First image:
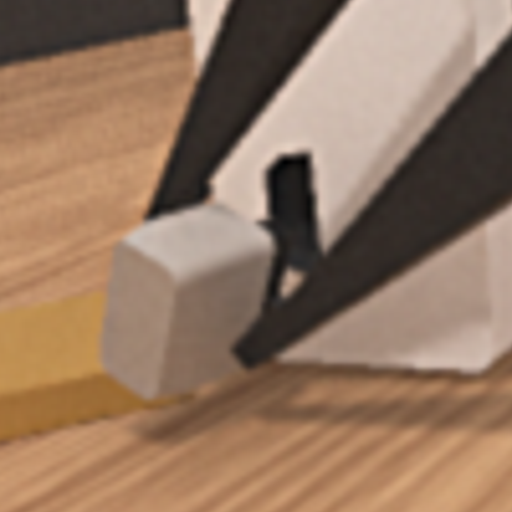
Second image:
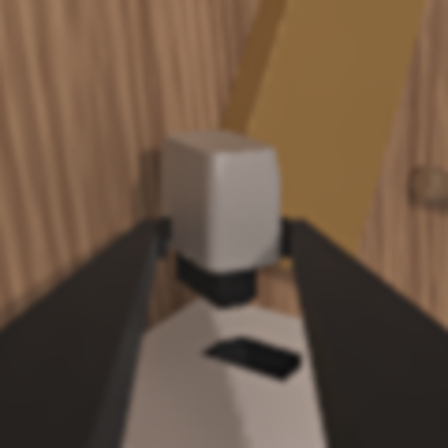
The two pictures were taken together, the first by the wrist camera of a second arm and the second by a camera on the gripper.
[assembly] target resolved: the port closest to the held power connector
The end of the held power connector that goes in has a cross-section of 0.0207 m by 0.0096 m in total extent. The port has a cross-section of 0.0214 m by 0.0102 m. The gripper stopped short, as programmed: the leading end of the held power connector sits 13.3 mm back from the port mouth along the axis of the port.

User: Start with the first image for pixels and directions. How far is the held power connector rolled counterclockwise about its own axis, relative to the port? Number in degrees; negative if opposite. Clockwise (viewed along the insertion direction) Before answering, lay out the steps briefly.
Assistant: Across its leading end, its midline runs from [251, 326] to [274, 219]
Matched to the port, that would run from [269, 333] to [255, 213]
So it's rolled about 24° clockwise
Answer: -24
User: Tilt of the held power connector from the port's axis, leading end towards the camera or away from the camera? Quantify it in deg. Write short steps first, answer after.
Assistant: Leading end at [262, 274]
20 mm back along its center line: [180, 305]
If it were straight, that would be at [198, 306]
The difference has a component of 17.6 px away from the camera
At about 5.02 px/mm, that's 17.6 / 5.02 = 3.5 mm
Its rear end leans asin(3.5 / 20) = 10° that way, so its leading end points towards the camera
Answer: towards, 10°
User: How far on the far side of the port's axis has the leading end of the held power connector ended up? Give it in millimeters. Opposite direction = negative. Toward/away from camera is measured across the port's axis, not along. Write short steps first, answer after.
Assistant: The first image: leading end at [262, 274], port at [292, 214]
The second image: leading end at [218, 291], port at [256, 355]
Let g be the gap along the axis, d the offset away from the first image's camera, and s the offset downward in the first image
s ≈ 6.9 mm
In the first image it looks 8.6 mm out along the axis: 0.53 g + 0.85 d - 0.02 s = 8.6
In the second image it looks 13.5 mm out along the axis: 0.85 g + 0.49 d + 0.18 s = 13.5
Solving: g = 13.3 mm, d = 2.0 mm
Answer: +2.0
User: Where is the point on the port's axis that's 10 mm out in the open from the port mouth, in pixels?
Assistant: [263, 227]
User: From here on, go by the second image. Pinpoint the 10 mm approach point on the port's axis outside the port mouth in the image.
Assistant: [250, 312]
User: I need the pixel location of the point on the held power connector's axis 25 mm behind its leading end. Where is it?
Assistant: [217, 166]
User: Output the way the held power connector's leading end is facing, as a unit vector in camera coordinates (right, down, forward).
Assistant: [0.00, 0.98, 0.19]
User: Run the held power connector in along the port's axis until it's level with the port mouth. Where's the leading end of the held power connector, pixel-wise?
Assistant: [226, 348]
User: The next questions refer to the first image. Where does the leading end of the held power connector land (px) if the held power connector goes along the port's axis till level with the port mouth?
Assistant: [300, 255]
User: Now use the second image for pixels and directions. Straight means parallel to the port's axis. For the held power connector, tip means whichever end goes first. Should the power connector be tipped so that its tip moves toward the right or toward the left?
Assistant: Its tip should move toward the right.
